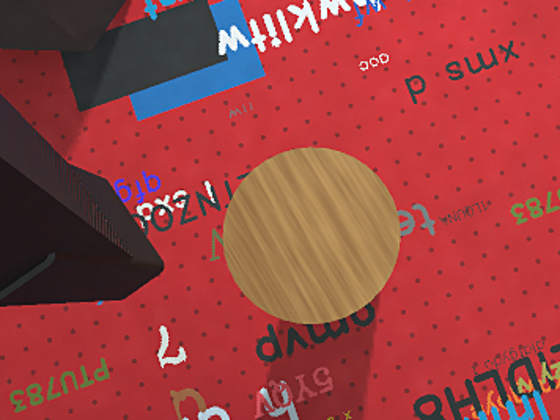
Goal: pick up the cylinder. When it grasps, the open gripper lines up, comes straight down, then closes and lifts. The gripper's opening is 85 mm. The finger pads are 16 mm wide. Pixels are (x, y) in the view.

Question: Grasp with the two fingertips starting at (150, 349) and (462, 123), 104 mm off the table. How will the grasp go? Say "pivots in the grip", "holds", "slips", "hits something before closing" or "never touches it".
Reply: holds
